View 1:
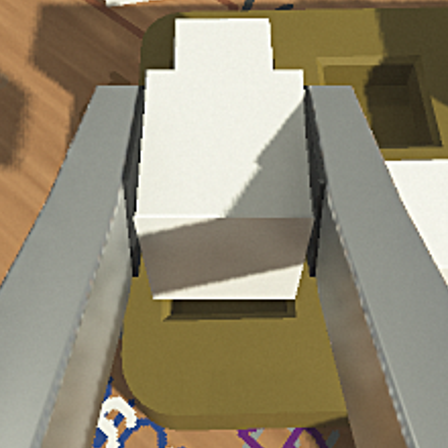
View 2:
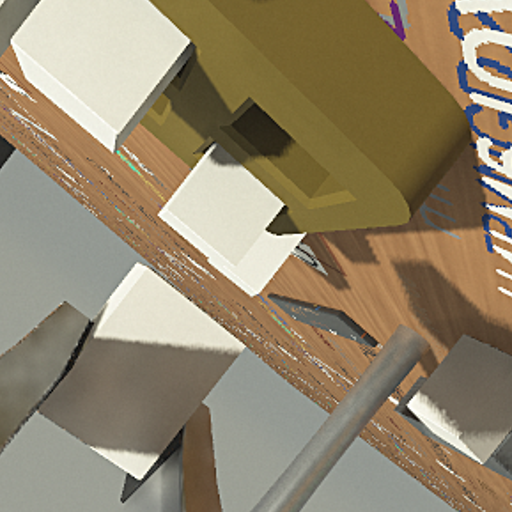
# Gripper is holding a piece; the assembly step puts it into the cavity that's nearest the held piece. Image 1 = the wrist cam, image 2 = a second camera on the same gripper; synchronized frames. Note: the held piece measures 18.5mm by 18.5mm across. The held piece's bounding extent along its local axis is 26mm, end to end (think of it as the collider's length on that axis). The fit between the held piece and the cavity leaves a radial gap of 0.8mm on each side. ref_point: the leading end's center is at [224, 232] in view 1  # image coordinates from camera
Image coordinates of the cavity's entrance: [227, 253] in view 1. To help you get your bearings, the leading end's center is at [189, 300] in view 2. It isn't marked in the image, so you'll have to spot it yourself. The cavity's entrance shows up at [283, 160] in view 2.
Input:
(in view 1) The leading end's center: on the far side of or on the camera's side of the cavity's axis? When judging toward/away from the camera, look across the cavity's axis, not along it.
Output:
camera's side
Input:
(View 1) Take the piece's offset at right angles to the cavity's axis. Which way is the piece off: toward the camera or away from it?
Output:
Toward the camera, 8.0 mm.
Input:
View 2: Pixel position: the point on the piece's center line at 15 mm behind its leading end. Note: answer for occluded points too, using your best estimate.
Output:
[131, 374]
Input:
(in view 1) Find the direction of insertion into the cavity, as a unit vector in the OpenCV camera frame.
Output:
[0.00, 0.62, 0.79]
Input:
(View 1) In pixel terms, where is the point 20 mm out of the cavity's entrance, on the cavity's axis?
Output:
[227, 205]
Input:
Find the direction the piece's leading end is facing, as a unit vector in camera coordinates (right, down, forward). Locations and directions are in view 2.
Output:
[0.62, -0.79, -0.02]
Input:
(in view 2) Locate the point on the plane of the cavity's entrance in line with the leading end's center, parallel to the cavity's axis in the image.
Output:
[301, 156]
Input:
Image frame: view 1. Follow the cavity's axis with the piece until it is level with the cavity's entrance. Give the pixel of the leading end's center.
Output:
[224, 299]
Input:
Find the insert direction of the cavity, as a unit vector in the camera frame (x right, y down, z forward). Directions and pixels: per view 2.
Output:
[0.62, -0.79, -0.02]
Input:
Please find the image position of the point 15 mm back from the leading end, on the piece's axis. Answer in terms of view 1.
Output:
[224, 182]
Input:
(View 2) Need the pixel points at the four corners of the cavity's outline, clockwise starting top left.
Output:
[226, 130], [253, 105], [348, 195], [305, 204]
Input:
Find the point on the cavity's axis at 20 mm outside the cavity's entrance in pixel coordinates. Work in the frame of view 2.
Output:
[210, 253]
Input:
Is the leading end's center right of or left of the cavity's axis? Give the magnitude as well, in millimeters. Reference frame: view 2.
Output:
2.0 mm right
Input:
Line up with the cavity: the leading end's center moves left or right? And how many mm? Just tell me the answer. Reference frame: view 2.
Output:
2.0 mm left
